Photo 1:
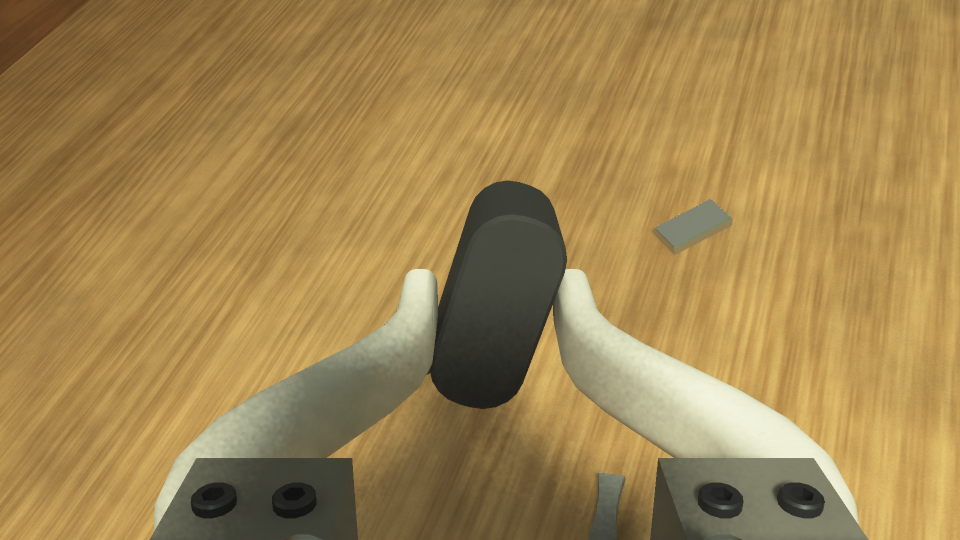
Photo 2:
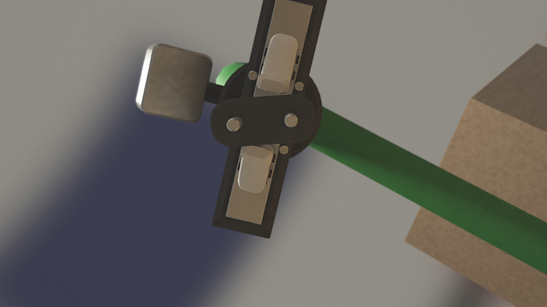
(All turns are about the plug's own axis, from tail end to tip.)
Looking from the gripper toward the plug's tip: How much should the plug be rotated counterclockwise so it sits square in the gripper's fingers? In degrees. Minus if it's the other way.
17
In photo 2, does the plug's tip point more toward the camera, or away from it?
Toward
